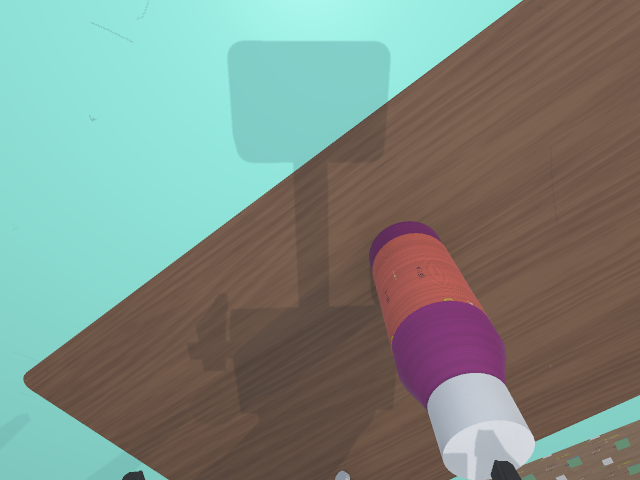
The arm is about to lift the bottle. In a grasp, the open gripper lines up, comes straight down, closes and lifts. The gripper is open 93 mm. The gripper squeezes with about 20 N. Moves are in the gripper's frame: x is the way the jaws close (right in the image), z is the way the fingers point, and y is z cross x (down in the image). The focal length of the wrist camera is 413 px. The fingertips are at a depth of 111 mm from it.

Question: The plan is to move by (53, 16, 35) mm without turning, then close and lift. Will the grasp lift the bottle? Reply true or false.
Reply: true

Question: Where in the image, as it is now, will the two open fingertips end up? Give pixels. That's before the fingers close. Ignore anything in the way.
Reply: (335, 406) and (591, 399)

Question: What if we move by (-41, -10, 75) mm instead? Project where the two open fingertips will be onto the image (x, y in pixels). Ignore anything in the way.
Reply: (104, 289) and (328, 284)

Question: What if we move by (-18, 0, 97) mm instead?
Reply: (179, 280) and (375, 276)
